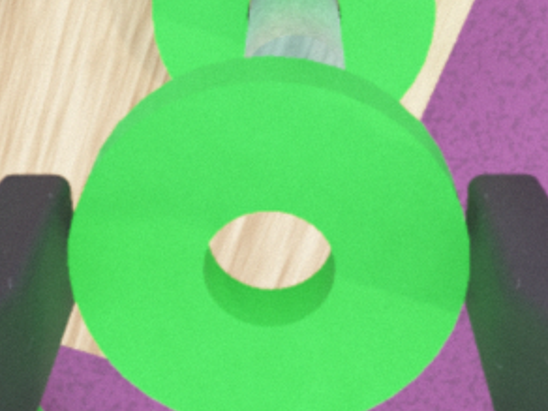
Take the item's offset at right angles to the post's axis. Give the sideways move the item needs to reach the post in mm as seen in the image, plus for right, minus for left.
+2.5 mm
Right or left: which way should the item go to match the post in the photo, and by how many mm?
Right, 2.5 mm
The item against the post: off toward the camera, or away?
away
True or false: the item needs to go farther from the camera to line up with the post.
False
